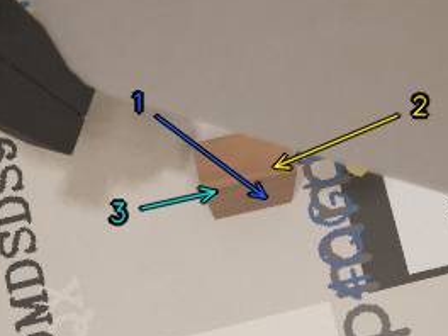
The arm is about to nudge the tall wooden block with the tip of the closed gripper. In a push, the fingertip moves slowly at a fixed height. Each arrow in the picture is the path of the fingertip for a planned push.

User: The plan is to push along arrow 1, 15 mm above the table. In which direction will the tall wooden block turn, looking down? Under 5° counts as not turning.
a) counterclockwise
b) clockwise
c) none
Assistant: a
